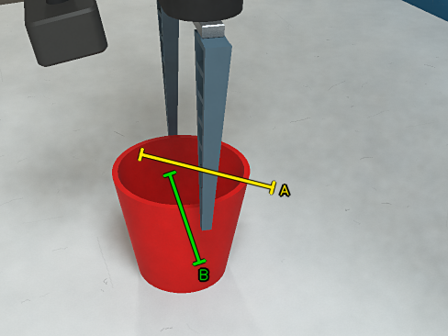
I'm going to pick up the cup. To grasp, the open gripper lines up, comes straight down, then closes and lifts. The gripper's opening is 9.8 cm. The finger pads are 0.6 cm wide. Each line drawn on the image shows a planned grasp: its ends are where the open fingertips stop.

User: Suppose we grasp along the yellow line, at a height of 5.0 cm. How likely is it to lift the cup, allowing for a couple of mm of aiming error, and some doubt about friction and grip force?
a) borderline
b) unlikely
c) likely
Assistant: b
